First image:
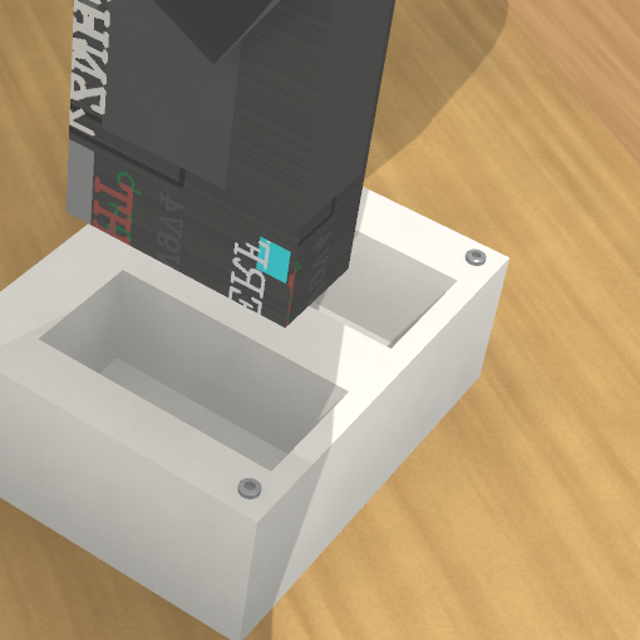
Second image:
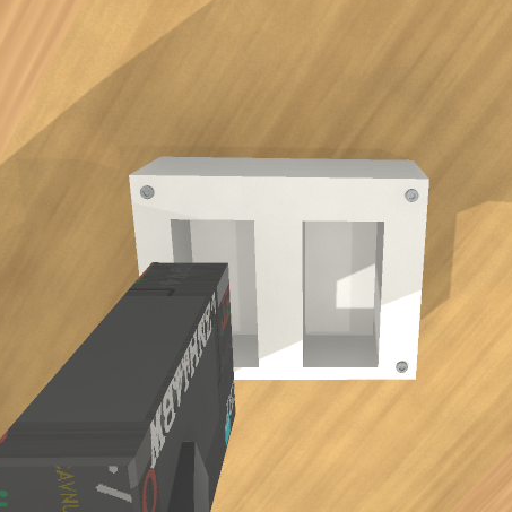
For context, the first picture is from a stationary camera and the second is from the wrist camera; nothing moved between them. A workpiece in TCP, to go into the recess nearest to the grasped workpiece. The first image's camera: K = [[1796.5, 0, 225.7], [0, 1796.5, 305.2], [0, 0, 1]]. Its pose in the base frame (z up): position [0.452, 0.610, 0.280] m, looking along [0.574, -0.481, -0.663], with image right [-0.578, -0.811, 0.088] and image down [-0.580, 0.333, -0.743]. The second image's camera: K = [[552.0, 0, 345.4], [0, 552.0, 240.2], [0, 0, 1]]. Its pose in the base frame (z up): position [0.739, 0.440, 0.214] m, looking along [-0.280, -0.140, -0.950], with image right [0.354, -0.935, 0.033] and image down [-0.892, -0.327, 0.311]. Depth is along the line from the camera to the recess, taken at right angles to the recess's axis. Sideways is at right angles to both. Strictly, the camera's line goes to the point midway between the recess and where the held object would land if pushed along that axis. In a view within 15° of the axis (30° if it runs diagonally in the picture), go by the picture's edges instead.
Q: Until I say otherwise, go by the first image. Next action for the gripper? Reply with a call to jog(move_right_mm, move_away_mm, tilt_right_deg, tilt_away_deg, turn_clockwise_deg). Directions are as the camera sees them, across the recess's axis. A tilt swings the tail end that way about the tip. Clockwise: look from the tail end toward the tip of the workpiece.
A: jog(0.0, 0.0, 0, 0, 0)
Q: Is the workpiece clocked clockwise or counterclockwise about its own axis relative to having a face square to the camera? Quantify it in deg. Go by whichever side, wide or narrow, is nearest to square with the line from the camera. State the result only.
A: clockwise, 32 deg
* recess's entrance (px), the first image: (192, 365)
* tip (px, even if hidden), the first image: (205, 243)
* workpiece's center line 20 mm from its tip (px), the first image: (214, 157)
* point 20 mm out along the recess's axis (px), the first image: (200, 289)
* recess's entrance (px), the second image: (216, 297)
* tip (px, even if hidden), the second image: (196, 340)
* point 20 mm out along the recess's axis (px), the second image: (204, 323)
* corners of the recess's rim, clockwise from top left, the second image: (170, 219), (254, 220), (258, 367), (182, 367)
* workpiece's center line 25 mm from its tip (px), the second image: (174, 388)
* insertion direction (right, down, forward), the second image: [-0.03, -0.31, 0.95]
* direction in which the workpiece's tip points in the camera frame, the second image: [-0.03, -0.31, 0.95]
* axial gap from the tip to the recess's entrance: 31 mm
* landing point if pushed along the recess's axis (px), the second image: (216, 297)
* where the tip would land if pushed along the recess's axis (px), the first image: (192, 365)
